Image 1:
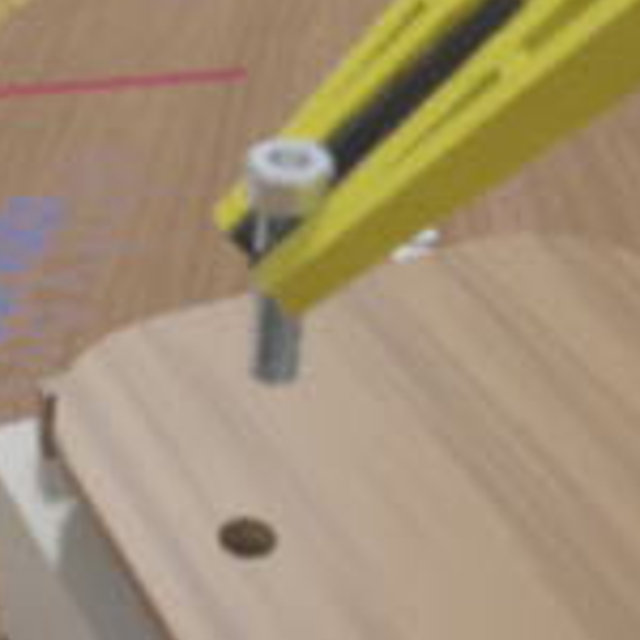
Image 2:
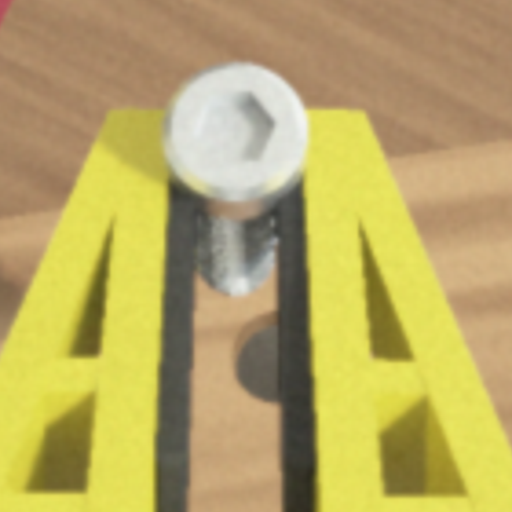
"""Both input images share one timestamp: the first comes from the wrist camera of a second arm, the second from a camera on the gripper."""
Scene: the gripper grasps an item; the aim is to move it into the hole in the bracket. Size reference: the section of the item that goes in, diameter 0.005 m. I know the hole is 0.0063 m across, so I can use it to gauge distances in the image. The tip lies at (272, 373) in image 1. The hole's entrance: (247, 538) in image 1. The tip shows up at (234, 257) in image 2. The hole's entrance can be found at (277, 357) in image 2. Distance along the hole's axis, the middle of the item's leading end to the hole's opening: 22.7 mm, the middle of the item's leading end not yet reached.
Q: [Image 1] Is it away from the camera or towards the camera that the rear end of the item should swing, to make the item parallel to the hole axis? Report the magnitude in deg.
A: towards, 5 degrees
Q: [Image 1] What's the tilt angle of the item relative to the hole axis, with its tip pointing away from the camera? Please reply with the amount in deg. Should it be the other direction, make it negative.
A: -5
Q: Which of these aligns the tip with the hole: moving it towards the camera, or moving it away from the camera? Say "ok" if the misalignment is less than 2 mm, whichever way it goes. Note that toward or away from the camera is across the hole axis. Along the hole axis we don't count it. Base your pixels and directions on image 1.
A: ok
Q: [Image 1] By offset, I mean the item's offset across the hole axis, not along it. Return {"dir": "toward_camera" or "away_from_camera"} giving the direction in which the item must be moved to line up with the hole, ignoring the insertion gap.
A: {"dir": "away_from_camera"}
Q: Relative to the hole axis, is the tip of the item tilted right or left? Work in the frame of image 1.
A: right
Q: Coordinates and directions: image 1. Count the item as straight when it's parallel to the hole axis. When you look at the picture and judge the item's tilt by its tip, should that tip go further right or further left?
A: The tip should go further left.
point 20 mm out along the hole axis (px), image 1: (265, 389)
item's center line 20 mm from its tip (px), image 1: (287, 185)
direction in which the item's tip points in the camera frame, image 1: [-0.01, 0.79, 0.61]
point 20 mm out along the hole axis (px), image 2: (253, 269)
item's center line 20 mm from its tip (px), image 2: (234, 144)
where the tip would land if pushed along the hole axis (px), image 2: (263, 358)
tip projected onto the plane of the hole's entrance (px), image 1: (251, 544)
